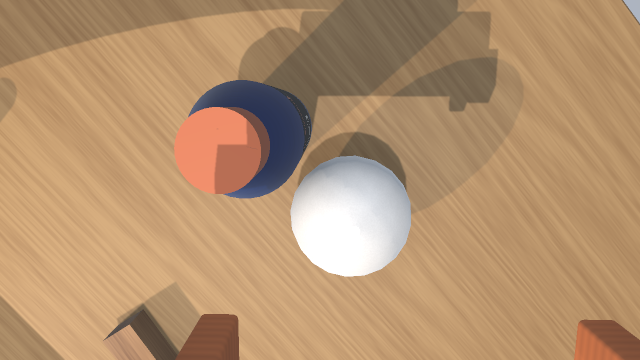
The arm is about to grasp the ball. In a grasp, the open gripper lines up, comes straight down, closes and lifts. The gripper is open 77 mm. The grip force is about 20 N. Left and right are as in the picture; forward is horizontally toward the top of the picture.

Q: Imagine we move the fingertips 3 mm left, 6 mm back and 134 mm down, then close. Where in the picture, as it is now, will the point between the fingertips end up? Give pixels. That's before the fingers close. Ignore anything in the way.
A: [356, 222]

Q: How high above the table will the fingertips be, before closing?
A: 59 mm

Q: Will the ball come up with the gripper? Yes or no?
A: No

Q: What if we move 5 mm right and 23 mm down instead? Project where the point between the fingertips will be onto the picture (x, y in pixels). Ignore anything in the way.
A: [411, 303]
